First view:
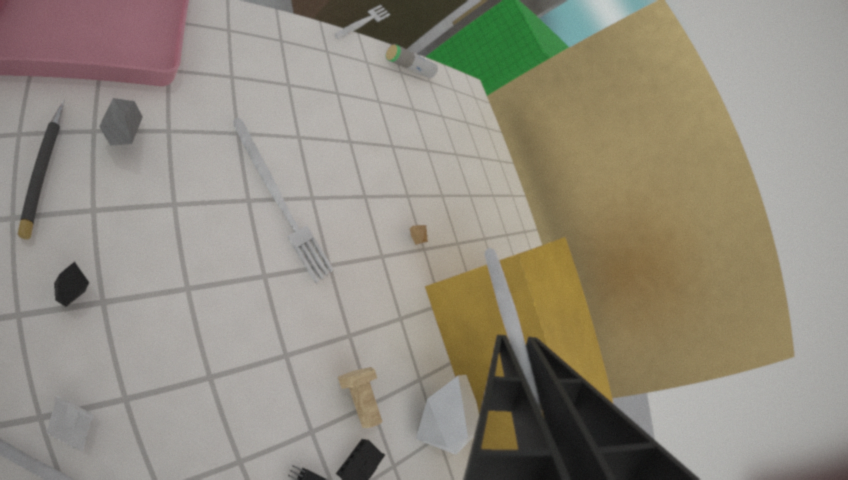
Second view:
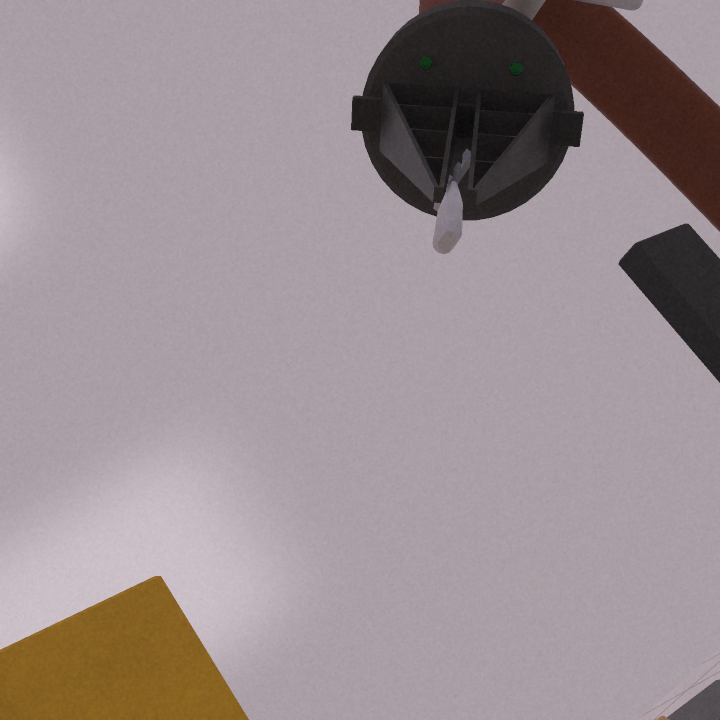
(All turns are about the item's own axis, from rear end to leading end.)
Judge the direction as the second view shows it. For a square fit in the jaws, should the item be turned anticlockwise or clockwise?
Anticlockwise
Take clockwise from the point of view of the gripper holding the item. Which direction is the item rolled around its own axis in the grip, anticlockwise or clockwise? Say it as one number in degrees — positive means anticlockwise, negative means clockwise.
+30
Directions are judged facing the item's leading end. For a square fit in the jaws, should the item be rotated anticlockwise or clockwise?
Anticlockwise
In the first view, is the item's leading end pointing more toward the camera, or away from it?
Away
